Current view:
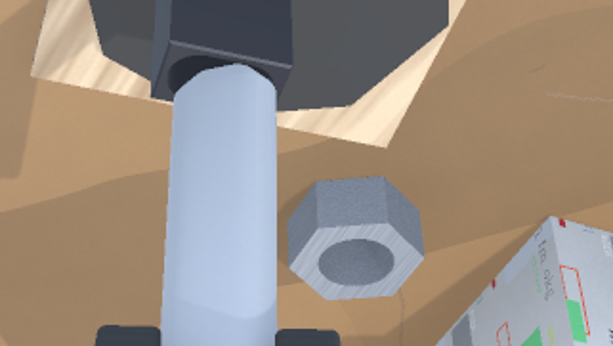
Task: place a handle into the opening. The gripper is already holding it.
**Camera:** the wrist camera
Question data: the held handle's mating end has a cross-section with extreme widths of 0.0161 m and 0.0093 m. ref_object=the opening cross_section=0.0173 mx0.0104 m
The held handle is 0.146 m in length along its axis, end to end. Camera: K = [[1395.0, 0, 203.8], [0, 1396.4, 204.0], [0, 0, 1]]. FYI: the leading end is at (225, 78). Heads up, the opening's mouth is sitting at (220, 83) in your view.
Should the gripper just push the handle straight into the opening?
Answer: No. Tilt the handle's back end 2.9° nearer to the camera, pivoting on its leading end. Turn it 32.6° clockwise, as seen from its back end. Shift the handle 0.7 mm to the left and 2.1 mm further from the camera. Then push it straight in.
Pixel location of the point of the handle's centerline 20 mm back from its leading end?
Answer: (222, 178)
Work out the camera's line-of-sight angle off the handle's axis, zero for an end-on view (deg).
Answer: 47.1
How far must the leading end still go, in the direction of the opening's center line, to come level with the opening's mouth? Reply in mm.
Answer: 1.1 mm
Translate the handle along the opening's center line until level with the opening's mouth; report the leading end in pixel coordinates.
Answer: (225, 74)
